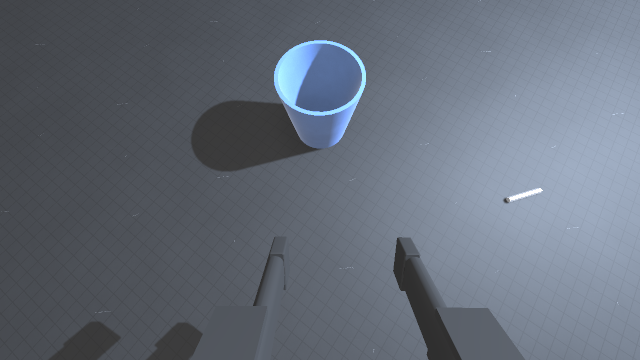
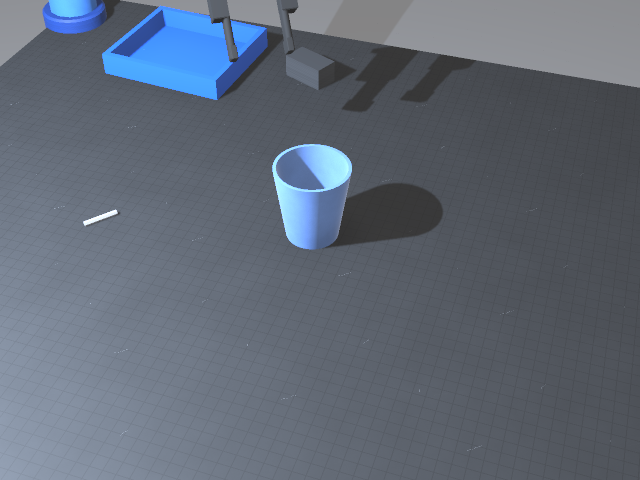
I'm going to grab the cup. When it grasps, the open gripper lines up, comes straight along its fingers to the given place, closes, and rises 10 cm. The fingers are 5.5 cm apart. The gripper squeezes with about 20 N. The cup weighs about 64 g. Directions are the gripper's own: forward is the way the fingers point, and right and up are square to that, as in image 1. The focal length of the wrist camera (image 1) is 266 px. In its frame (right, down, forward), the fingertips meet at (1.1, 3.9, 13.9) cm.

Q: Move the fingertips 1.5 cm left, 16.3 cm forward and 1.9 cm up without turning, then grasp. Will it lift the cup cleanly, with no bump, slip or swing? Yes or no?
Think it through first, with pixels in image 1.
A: Open fingertips: (292, 145) and (343, 145)
Their height above the table: 1.7 cm
Way in: clear.
The fingers overlap it by 1.0 cm from their tips.
They only catch its edge, so the first finger pushes it aside.
Answer: No

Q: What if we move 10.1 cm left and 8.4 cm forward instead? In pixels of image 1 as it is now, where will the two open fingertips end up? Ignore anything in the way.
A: (179, 190) and (246, 190)

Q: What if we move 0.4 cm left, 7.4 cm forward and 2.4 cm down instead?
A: (296, 222) and (363, 223)
